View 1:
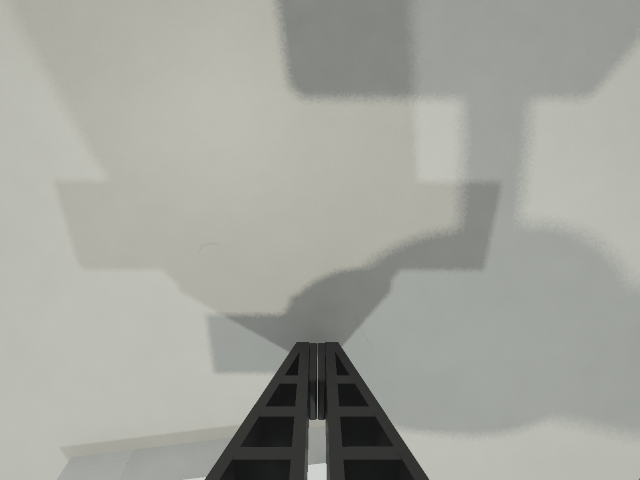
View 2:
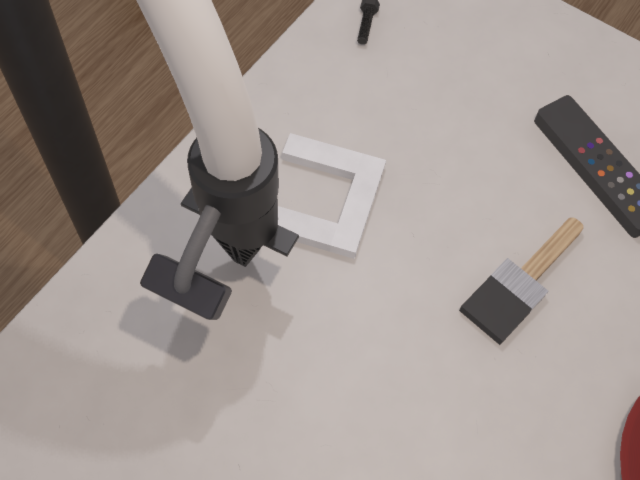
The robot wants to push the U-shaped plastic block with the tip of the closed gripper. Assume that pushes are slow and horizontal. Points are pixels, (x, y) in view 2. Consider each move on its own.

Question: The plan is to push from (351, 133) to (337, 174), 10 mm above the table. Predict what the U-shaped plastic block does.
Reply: It slides along with almost no turn.

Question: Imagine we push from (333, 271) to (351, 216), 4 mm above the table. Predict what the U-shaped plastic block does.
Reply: It slides, and turns counterclockwise by about 15° (seen from above).

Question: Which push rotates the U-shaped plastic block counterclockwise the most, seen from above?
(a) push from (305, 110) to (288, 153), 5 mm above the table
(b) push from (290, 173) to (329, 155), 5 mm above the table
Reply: (a)
